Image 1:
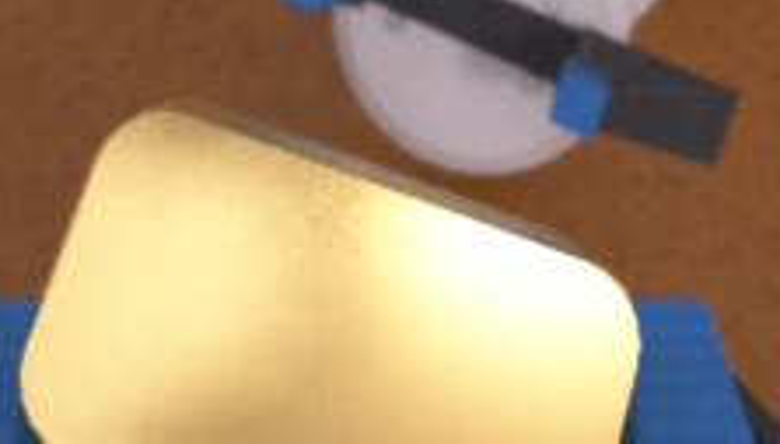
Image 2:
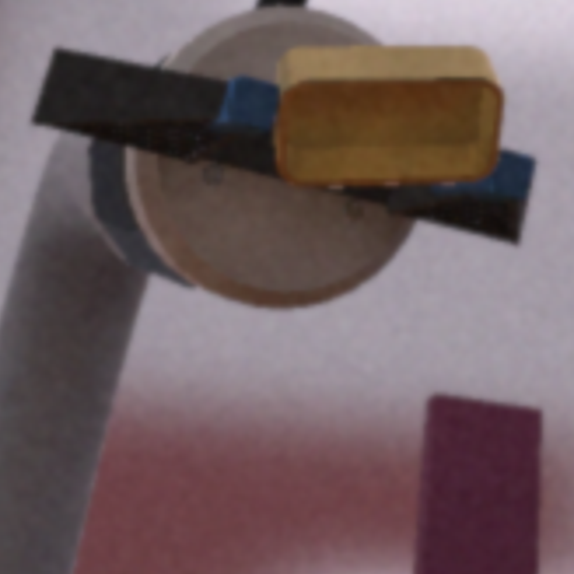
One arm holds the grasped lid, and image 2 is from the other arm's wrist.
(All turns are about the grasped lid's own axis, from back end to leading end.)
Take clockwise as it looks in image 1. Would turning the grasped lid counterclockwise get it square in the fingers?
Yes
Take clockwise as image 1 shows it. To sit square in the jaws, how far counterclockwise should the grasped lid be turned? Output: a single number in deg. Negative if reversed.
+19
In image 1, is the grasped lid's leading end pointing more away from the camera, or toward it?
Away
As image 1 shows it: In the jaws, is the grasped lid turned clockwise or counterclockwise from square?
Clockwise
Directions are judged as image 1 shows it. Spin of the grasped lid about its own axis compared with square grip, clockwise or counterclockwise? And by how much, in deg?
19° clockwise
